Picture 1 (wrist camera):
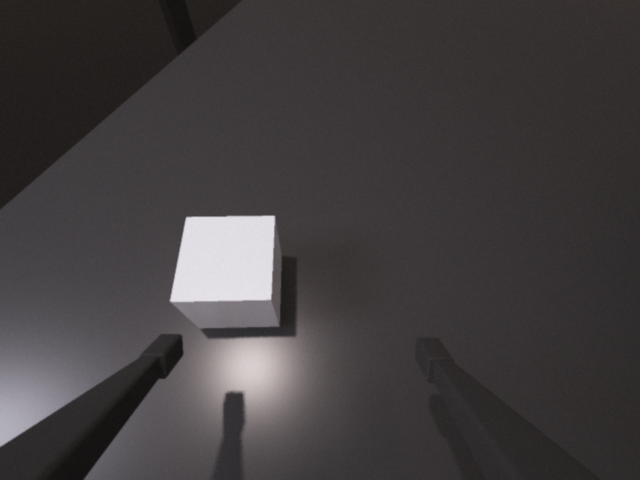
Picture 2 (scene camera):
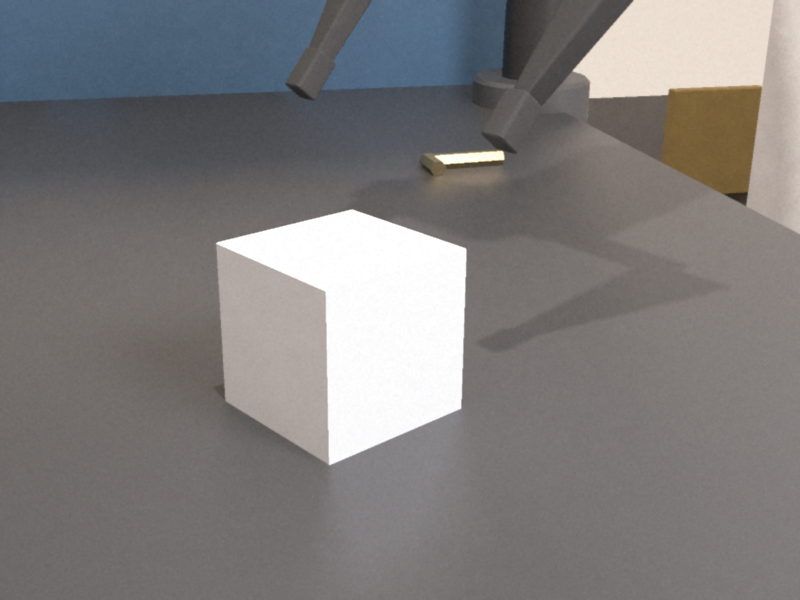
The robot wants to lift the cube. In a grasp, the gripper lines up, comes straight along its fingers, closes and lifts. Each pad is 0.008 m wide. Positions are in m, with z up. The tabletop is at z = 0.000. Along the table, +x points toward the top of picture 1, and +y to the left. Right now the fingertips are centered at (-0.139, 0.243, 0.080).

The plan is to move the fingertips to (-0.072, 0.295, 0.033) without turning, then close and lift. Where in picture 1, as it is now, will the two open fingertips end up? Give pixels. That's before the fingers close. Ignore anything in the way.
(147, 255) and (304, 257)

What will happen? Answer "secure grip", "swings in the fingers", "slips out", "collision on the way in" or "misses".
secure grip

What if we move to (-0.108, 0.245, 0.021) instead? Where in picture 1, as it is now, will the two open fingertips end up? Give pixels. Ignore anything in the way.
(221, 315) and (382, 318)

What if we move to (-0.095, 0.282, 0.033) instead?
(159, 288) and (324, 291)

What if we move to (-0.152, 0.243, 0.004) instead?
(220, 395) and (386, 397)
